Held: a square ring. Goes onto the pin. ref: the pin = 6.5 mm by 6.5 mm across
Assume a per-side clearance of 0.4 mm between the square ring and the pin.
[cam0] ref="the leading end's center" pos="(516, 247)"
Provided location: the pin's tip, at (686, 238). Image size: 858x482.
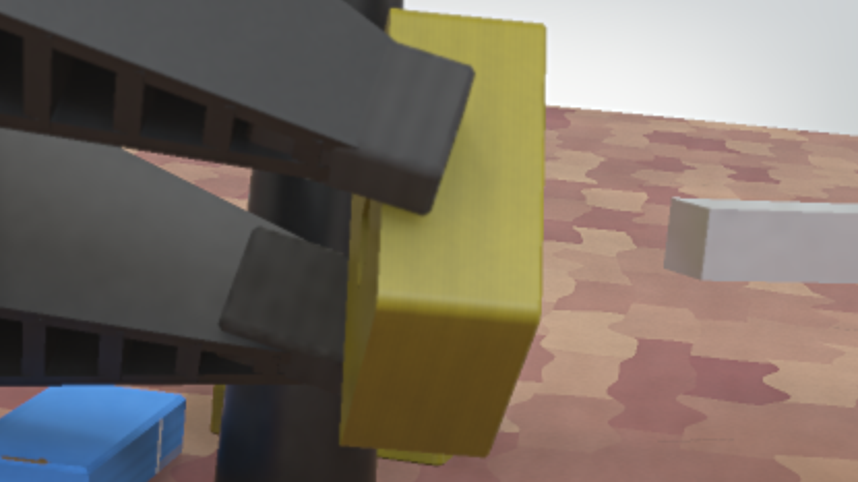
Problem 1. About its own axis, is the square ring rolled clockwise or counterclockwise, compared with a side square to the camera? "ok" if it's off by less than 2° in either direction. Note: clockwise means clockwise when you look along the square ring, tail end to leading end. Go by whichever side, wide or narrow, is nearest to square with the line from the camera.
Counterclockwise
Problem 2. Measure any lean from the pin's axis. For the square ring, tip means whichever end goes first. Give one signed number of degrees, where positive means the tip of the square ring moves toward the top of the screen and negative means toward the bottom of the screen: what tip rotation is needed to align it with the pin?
4
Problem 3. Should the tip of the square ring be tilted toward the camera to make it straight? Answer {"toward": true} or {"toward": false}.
{"toward": false}
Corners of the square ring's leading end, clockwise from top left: (547, 16), (542, 319), (486, 463), (494, 185)
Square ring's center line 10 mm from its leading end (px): (403, 236)
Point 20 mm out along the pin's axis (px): (492, 233)
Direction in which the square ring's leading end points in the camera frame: [0.99, 0.09, 0.08]
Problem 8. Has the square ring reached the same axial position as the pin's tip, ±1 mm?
No
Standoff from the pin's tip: 17.5 mm
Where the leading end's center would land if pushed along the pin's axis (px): (685, 251)
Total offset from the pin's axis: 1.1 mm
